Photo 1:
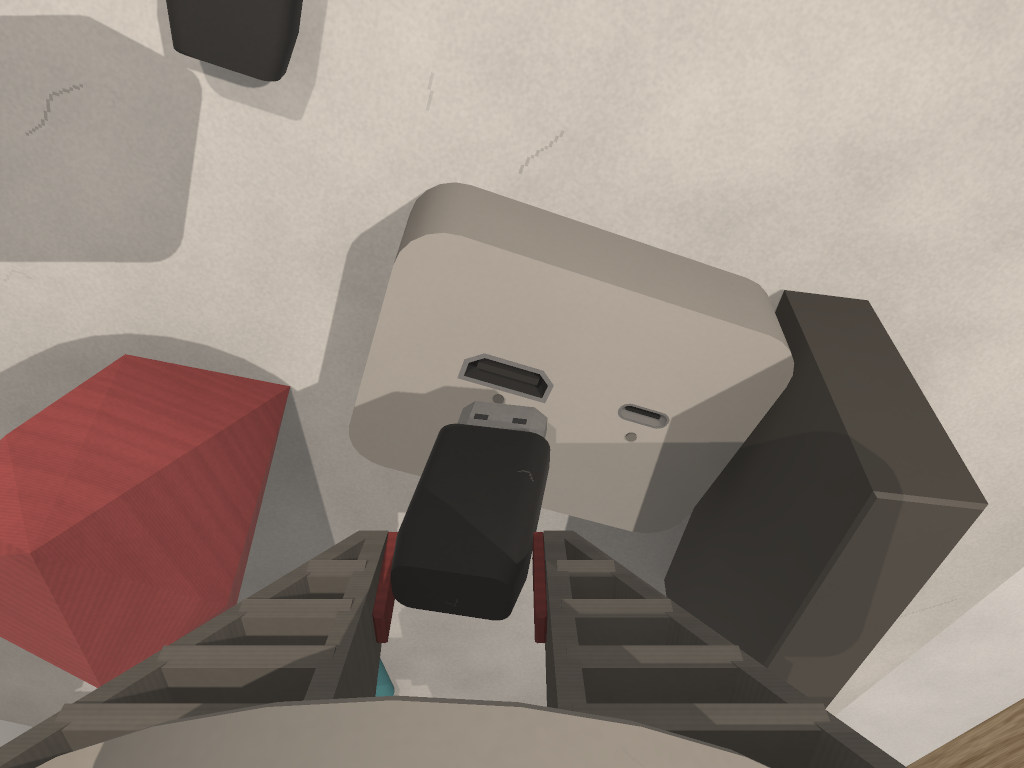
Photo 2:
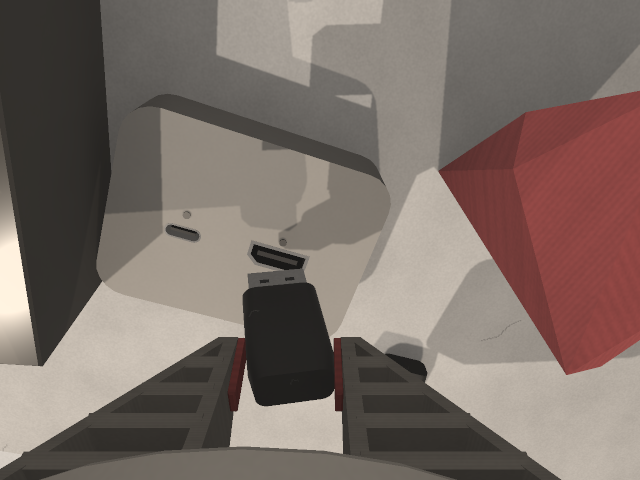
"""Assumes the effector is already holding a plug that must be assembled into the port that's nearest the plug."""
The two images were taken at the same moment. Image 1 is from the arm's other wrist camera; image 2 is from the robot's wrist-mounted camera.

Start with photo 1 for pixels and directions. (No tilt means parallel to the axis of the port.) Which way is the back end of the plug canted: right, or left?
It's canted left.
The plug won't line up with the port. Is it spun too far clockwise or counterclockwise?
It's spun 19.0° too far counterclockwise.
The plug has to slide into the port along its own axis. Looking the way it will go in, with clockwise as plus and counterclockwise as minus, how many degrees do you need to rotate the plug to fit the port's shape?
+19.0°
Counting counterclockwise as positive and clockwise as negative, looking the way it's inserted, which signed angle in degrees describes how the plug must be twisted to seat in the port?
-19.0°
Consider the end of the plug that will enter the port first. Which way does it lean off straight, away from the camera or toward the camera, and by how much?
Away from the camera, 4.2°
